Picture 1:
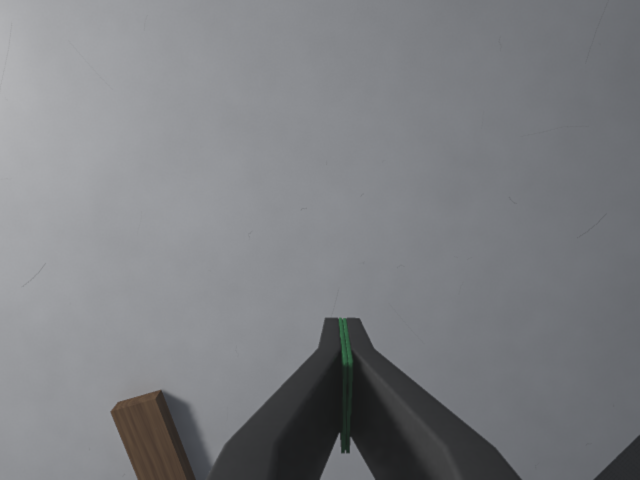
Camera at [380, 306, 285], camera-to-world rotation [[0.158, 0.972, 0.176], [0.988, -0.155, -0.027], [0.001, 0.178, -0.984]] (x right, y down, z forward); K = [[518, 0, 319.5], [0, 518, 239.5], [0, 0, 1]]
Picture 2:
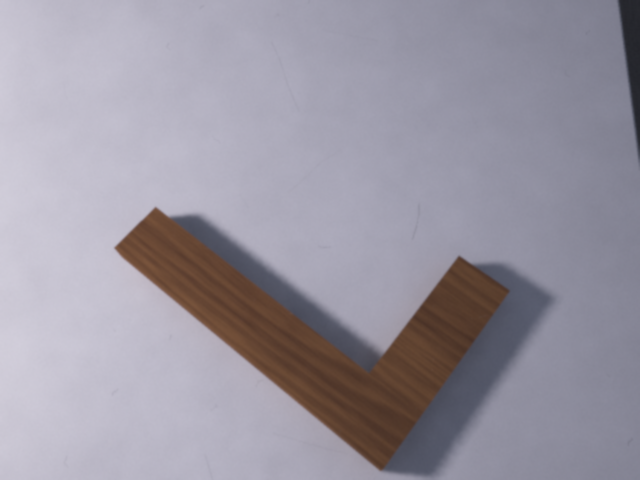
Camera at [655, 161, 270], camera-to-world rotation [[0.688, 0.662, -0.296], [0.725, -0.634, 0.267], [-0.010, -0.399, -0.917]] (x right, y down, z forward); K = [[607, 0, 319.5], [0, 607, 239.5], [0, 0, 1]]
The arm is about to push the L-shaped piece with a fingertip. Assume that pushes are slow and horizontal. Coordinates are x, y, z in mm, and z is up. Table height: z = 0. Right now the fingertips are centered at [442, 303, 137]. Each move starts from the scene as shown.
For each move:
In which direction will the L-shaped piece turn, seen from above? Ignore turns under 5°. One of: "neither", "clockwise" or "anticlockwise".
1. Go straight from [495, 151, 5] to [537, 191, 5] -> clockwise
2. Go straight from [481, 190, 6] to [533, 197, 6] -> neither
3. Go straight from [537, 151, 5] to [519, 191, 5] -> clockwise
